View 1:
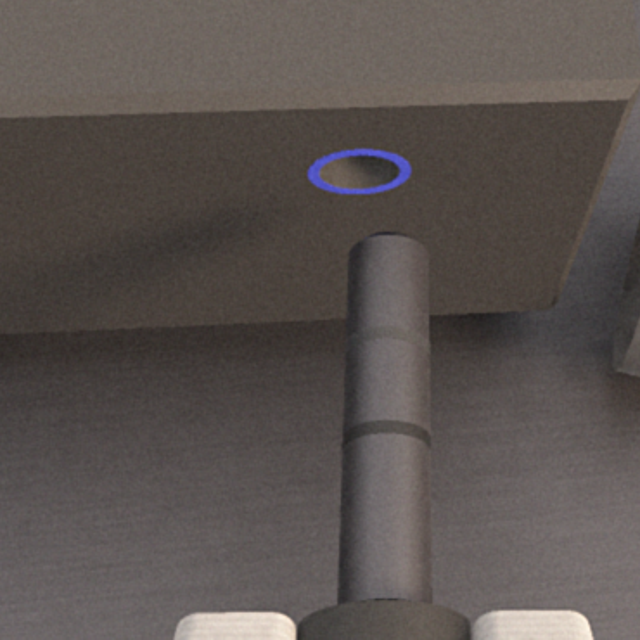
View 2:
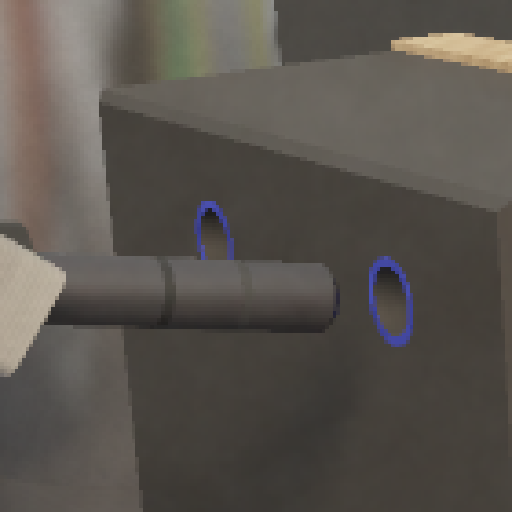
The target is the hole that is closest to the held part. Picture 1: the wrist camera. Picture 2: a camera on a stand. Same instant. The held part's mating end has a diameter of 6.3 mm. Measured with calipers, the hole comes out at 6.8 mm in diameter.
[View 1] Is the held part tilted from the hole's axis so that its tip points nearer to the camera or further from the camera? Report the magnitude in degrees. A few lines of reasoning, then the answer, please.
If it were straight, the held part would be seen about 68° from end-on
It's seen about 57° from end-on
Its tail end leans 68 - 57 = 11° nearer to the camera, so its tip points further from the camera
Final answer: Further, 11°
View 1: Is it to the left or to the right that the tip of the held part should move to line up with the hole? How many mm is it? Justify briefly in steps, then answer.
Tip at [388, 246], hole at [359, 172]
Gap along the axis ≈ 7.5 mm
Pushed straight in, it lands at [384, 161]
Its miss has a component of 25.2 px to the right
Scale that way ≈ 12.14 px/mm
Offset = 25.2 / 12.14 = 2.1 mm
Final answer: Left, 2.1 mm
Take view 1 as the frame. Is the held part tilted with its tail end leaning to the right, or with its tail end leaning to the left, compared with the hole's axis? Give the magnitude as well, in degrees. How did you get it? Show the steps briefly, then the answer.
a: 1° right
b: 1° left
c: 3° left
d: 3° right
Tip at [388, 246]
20 mm back along its center line: [386, 485]
If it were straight, that would be at [401, 500]
The difference has a component of 14.6 px to the left
At about 13.94 px/mm, that's 14.6 / 13.94 = 1.0 mm
Its tail end leans asin(1.0 / 20) = 3° that way, so its tip points to the right
Final answer: c
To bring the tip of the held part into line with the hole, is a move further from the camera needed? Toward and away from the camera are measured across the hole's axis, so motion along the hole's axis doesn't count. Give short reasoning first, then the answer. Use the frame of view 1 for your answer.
View 1: tip at [388, 246], hole at [359, 172]
View 2: tip at [329, 299], hole at [391, 301]
Let g be the gap along the axis, d the offset away from view 1's camera, and s the offset to the right in view 1
s ≈ 2.1 mm
In view 1 it looks 6.0 mm out along the axis: 0.9 g + 0.43 d = 6.0
In view 2 it looks -1.3 mm across the axis (down is positive): 0.97 d + 0.22 s = -1.3
Solving: g = 7.5 mm, d = -1.8 mm
Final answer: Yes
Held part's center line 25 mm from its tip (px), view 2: [70, 289]
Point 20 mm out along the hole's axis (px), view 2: [199, 337]
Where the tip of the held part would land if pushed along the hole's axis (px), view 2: [400, 286]
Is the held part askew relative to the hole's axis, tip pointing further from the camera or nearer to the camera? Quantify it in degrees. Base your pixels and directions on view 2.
Nearer, 1°
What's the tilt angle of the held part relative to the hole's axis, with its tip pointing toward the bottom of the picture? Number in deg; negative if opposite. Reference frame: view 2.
+11
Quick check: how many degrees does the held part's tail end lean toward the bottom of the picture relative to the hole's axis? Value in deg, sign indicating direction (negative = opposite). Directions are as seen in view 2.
-11
